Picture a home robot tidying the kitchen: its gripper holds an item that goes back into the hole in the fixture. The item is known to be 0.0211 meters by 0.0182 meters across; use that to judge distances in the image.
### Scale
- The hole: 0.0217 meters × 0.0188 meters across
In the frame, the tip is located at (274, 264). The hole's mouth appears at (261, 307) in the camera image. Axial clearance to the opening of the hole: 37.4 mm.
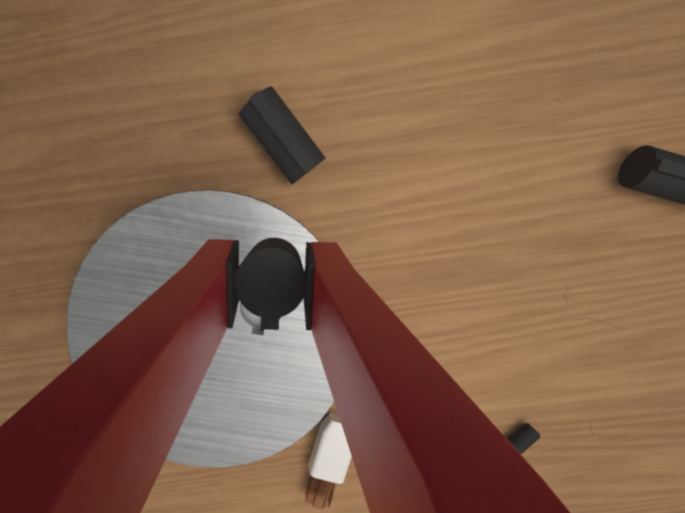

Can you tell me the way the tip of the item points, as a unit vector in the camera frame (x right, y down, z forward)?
[0.01, -0.14, 0.99]

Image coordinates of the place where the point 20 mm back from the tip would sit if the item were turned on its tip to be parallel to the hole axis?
(272, 274)

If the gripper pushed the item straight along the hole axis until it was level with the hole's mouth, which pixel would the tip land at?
(276, 251)

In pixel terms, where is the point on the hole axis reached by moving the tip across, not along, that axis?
(256, 333)

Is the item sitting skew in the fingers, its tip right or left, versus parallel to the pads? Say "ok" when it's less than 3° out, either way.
ok

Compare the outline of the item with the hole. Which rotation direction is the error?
Counterclockwise

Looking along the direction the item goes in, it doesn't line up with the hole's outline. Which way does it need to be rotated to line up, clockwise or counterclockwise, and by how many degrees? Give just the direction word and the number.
clockwise 7

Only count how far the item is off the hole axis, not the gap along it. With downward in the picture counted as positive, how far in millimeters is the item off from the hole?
-24.0 mm

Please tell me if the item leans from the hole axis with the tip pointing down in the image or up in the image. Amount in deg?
0°
